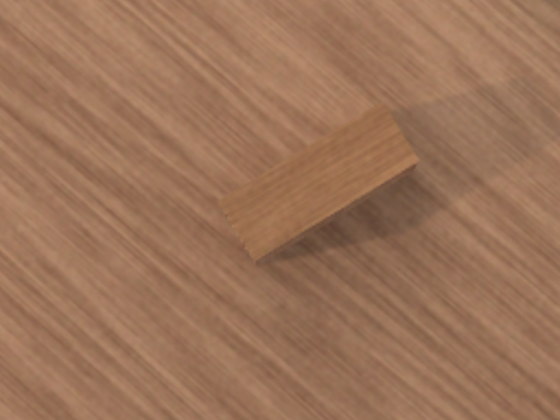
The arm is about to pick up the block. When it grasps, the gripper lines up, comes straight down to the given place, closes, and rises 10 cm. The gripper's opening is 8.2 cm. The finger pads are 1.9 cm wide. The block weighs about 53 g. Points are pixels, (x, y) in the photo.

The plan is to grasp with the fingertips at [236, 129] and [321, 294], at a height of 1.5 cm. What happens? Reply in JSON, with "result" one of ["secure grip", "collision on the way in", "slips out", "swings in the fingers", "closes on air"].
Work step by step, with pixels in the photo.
Way in: clear.
The fingers overlap it by 2.1 cm from their tips.
Width at the pads: 3.1 cm
Once gripped, the pads press on it head-on.
Weight: about 53 g
Center of mass: [318, 185], 2.0 cm horizontally from the middle of where it's gripped
The pads can hold that.
Answer: {"result": "secure grip"}
